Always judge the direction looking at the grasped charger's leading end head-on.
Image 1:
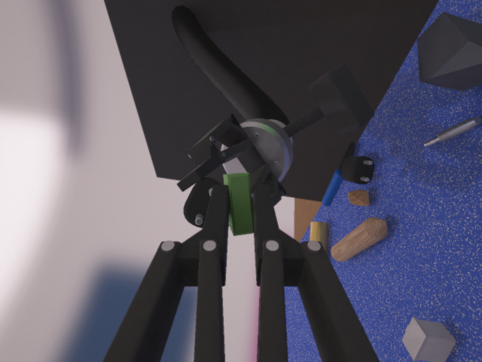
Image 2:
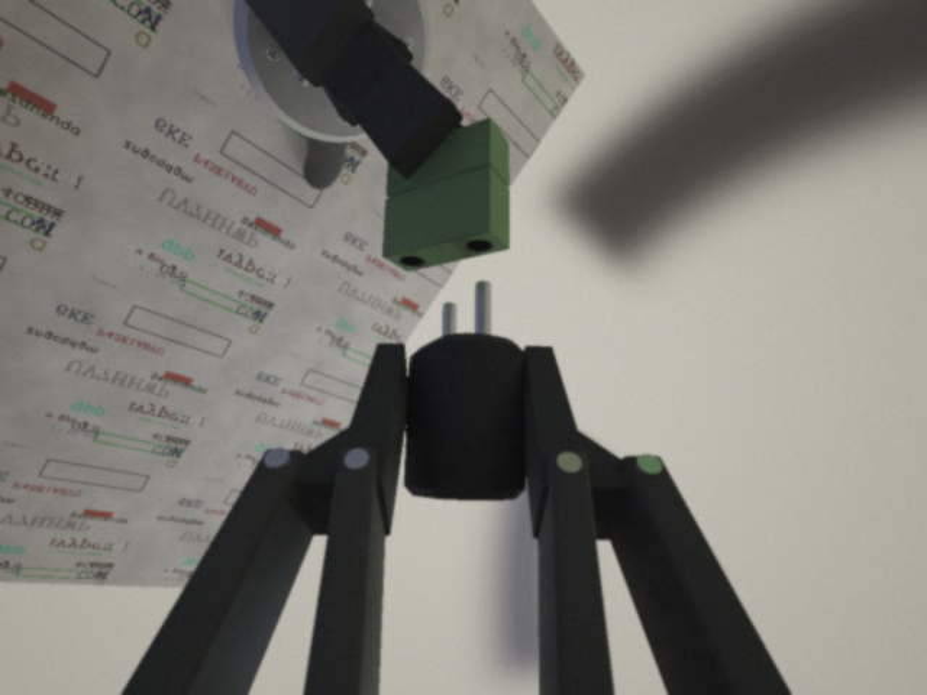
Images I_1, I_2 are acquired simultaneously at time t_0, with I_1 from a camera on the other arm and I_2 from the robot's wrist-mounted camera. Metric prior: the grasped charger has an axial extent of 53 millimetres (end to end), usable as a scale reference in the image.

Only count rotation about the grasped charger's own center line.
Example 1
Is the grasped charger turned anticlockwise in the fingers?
yes
